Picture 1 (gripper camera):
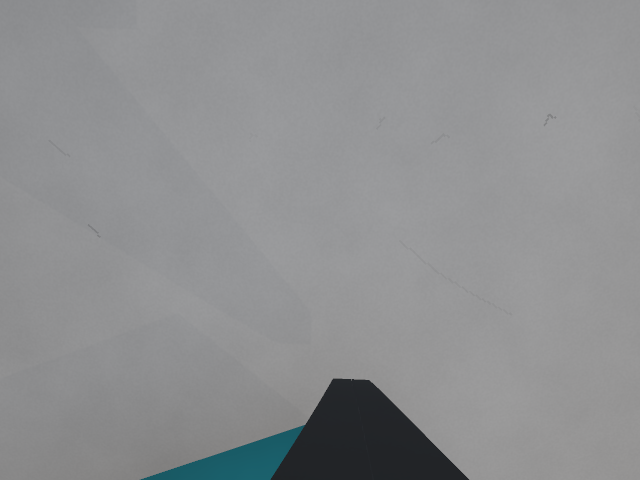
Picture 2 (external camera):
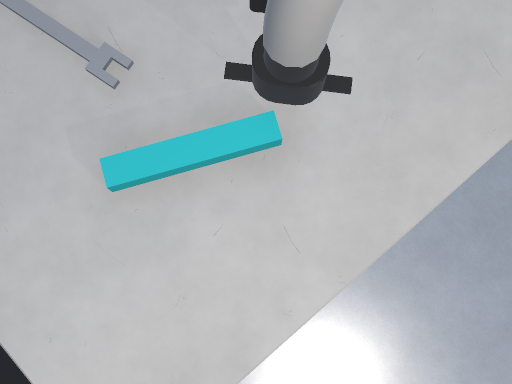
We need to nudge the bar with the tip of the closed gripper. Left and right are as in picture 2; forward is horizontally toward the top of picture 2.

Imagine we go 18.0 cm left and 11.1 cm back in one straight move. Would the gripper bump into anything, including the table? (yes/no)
yes
